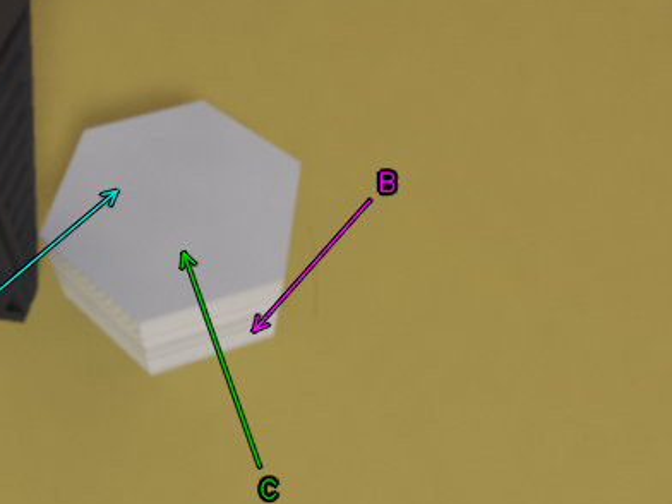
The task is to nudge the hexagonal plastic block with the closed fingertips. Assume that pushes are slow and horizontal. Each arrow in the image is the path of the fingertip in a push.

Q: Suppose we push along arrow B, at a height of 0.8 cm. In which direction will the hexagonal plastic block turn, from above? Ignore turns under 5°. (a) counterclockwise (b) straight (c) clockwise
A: c
